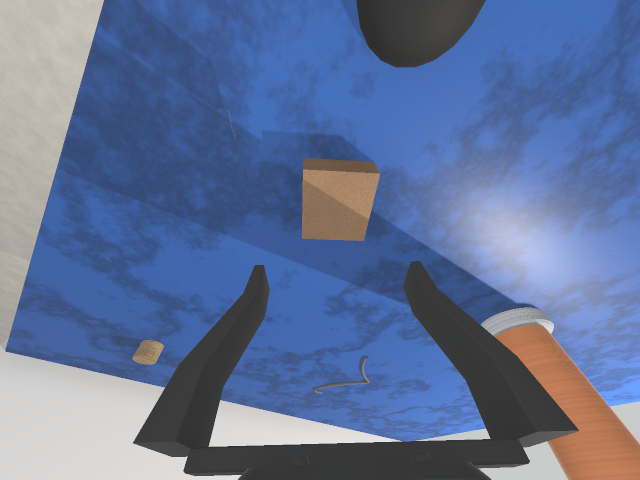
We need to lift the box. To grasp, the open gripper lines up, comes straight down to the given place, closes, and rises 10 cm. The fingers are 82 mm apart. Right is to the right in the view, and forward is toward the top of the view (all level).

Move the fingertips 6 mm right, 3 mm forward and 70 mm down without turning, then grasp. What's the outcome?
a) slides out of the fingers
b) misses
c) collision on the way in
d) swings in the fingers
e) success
e
